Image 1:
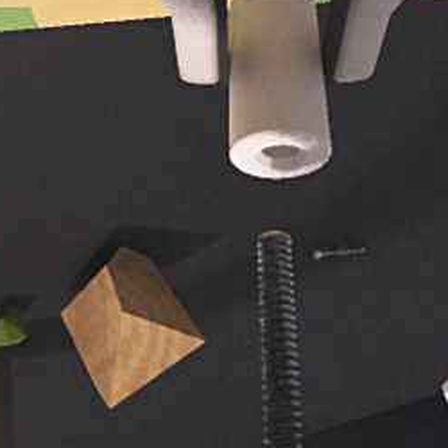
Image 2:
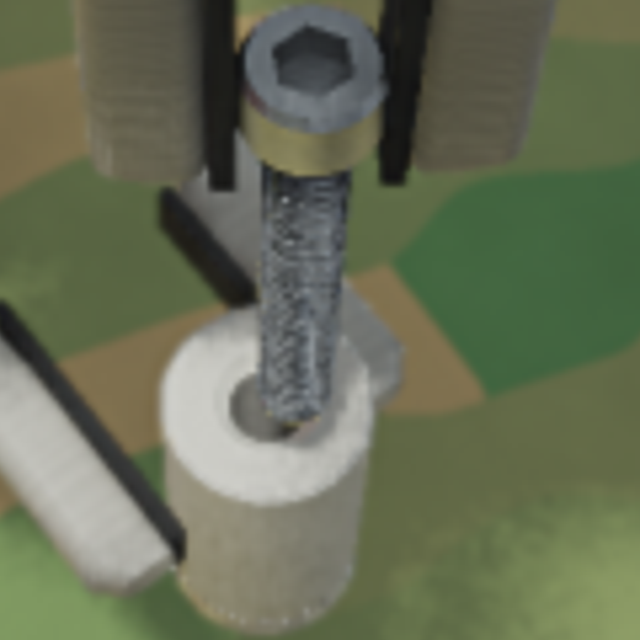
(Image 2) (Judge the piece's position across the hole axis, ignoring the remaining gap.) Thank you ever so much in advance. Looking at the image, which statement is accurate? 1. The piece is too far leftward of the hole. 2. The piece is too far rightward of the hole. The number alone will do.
2
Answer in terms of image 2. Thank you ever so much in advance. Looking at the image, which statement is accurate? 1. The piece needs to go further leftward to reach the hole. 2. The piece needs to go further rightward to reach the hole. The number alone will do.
1
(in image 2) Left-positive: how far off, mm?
-1.8 mm
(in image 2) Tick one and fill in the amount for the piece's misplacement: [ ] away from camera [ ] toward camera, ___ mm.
Toward camera, 4.0 mm
